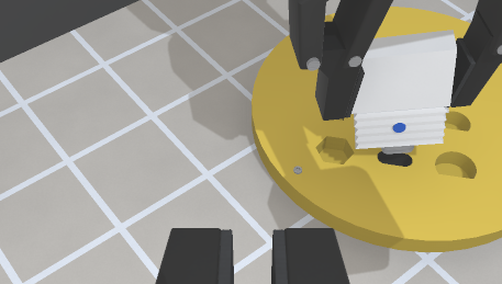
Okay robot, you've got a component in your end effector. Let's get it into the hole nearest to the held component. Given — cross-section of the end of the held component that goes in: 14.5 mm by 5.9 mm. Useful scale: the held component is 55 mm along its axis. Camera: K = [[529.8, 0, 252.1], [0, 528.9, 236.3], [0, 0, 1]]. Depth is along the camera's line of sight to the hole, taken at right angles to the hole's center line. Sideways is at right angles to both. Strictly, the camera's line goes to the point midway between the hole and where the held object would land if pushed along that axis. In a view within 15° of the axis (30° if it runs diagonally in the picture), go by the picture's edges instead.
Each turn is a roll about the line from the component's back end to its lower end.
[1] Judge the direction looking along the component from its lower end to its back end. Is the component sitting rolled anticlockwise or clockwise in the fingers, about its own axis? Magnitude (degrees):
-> Anticlockwise, 18°

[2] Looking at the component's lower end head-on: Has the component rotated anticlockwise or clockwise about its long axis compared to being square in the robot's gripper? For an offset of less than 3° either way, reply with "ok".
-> Anticlockwise
